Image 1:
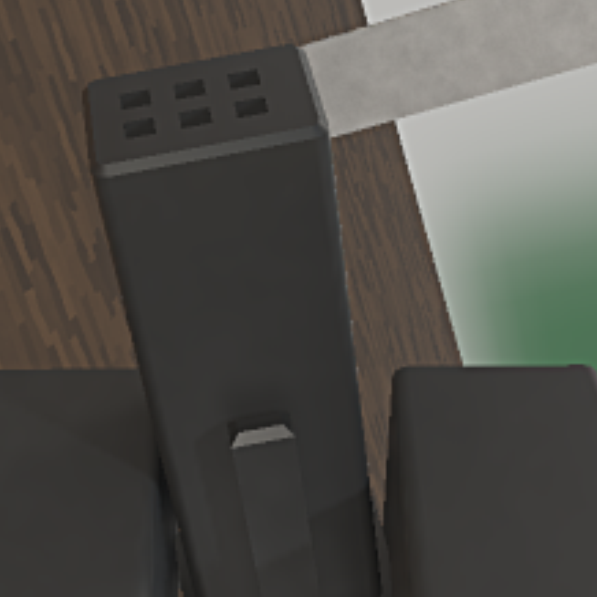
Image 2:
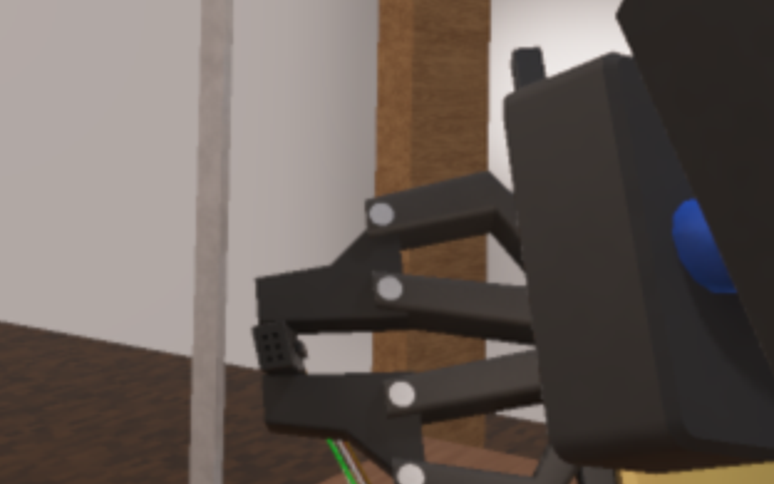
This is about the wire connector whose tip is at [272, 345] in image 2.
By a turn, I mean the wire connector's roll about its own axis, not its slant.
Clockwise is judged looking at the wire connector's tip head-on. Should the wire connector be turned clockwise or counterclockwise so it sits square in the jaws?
clockwise
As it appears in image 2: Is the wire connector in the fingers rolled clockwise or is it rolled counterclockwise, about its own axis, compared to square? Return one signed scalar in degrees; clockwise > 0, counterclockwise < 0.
-8
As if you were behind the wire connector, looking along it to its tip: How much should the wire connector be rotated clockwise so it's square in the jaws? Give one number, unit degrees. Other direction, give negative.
-8
